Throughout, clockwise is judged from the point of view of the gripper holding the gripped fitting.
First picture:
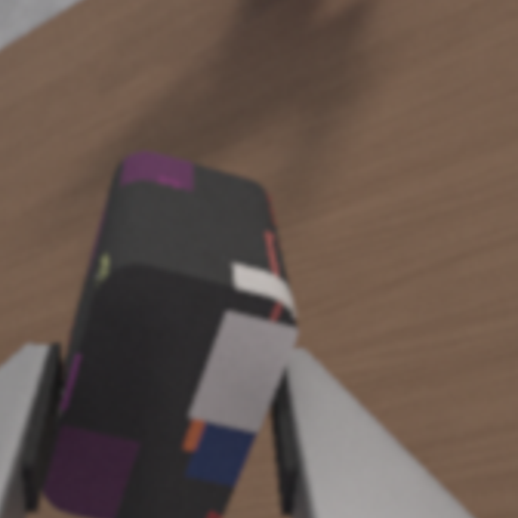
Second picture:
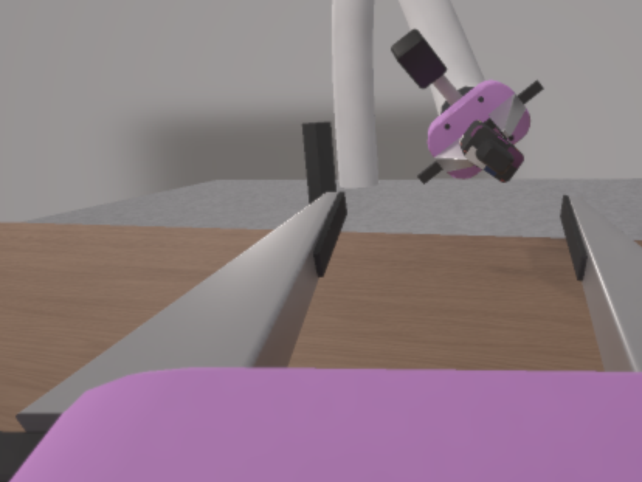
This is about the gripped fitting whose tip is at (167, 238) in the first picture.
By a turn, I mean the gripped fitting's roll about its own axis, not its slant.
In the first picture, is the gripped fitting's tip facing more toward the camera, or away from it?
Away
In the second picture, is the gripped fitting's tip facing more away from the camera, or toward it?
Toward
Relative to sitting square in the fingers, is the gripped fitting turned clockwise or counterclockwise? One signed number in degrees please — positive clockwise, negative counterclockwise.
15
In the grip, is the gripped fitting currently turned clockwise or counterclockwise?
Clockwise
